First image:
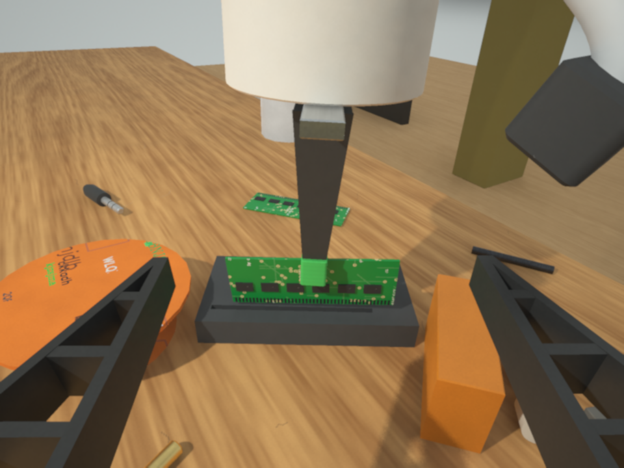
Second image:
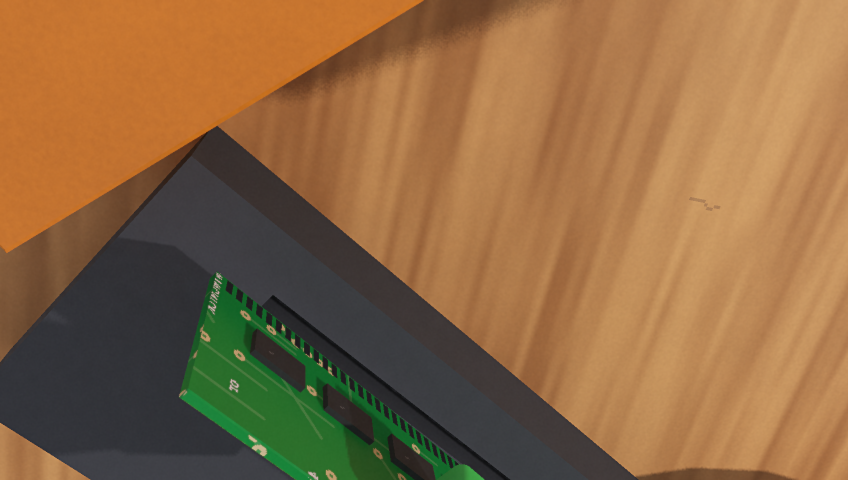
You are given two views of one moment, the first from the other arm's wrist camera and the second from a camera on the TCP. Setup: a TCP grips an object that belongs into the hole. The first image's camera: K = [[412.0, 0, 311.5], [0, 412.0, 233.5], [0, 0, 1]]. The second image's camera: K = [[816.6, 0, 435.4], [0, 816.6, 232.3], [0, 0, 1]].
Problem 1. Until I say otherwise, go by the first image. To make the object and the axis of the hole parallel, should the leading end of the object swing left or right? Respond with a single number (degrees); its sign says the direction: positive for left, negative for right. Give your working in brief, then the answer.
Leading end at x=312, y=302
10 mm back along its center line: x=312, y=290
If it were straight, that would be at x=313, y=288
The difference has a component of 0.8 px left
At about 1.8 px/mm, that's 0.8 / 1.8 = 0.4 mm
Its tail end leans asin(0.4 / 10) = 2° that way, so its leading end points right
Final answer: 2
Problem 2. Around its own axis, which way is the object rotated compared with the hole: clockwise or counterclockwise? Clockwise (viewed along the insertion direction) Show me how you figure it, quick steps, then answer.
Across its leading end, its midline runs from x=237, y=301 to x=389, y=304
Matched to the hole, that would run from x=237, y=303 to x=388, y=301
So it's rolled about 2° clockwise
Final answer: Clockwise
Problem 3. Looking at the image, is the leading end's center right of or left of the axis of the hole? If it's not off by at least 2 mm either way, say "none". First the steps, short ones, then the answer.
Leading end at x=312, y=302, hole at x=292, y=308
Gap along the axis ≈ 4.9 mm
Pushed straight in, it lands at x=312, y=309
Its miss has a component of 20.3 px right
Scale that way ≈ 1.74 px/mm
Offset = 20.3 / 1.74 = 11.7 mm
Final answer: Right
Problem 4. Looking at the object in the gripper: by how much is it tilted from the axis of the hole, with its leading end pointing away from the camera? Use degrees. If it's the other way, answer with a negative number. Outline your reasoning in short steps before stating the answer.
If it were straight, the object would be seen about 49° from end-on
It's seen about 42° from end-on
Its tail end leans 49 - 42 = 7° towards the camera, so its leading end points away from the camera
Final answer: 7
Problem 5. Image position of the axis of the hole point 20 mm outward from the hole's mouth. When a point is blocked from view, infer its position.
x=292, y=281
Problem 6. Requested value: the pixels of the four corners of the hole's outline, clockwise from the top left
x=212, y=304, x=371, y=308, x=372, y=312, x=211, y=308
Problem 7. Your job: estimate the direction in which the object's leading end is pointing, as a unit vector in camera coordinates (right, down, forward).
[0.01, 0.79, 0.62]
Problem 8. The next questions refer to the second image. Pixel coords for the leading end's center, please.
x=416, y=435
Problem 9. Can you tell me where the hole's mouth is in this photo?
x=462, y=452
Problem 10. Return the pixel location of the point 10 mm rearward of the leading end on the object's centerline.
x=424, y=471
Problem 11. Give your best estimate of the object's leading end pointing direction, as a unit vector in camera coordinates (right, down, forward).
[-0.14, -0.37, 0.92]
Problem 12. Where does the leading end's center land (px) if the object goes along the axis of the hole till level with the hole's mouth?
x=416, y=417
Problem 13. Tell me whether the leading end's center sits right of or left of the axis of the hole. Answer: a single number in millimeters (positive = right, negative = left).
-7.9
